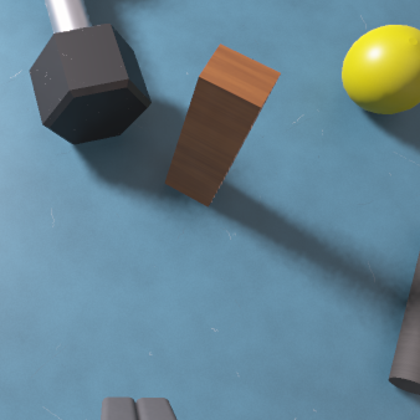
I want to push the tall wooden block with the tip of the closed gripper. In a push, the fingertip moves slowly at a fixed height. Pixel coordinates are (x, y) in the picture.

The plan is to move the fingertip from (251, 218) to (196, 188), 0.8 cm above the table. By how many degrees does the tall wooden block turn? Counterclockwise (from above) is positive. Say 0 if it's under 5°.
-36
